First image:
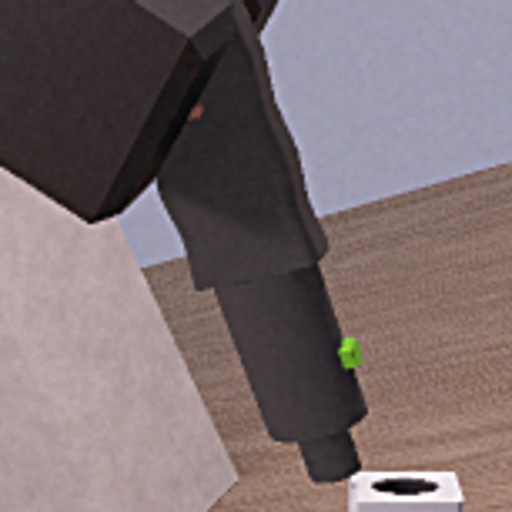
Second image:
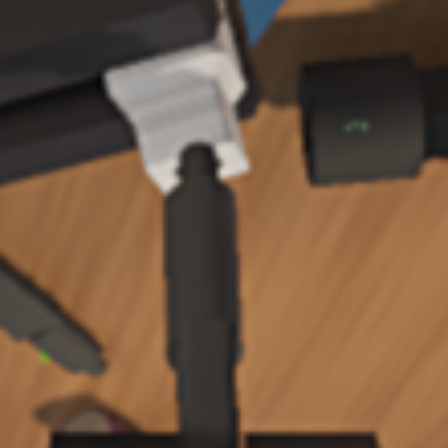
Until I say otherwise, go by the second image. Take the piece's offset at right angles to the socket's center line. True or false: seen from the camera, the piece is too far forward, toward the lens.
True
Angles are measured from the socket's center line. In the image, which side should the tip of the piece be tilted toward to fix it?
Left
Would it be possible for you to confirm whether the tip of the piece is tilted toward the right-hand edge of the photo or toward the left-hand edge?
It is tilted toward the right-hand edge.
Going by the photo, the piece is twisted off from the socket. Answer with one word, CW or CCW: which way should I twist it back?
CCW
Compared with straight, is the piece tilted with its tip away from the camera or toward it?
It's tilted with its tip away from the camera.
